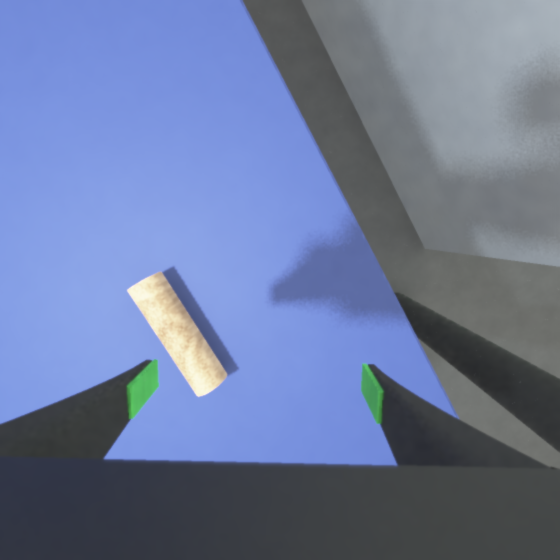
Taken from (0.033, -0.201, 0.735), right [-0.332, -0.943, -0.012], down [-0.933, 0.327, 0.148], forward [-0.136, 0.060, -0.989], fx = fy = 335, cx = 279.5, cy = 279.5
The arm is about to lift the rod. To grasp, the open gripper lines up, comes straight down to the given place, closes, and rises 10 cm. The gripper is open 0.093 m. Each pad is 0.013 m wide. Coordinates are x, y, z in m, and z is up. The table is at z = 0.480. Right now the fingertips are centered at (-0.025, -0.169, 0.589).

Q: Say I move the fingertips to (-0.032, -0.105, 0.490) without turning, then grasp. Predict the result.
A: It's held firmly, and lifts cleanly.

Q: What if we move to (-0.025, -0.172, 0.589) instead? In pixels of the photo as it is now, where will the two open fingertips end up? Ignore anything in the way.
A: (164, 370) and (367, 374)

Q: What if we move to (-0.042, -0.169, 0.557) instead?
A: (191, 375) and (357, 379)

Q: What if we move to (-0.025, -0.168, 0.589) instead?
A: (156, 373) and (359, 377)

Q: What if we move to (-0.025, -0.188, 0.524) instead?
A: (222, 321) and (366, 324)
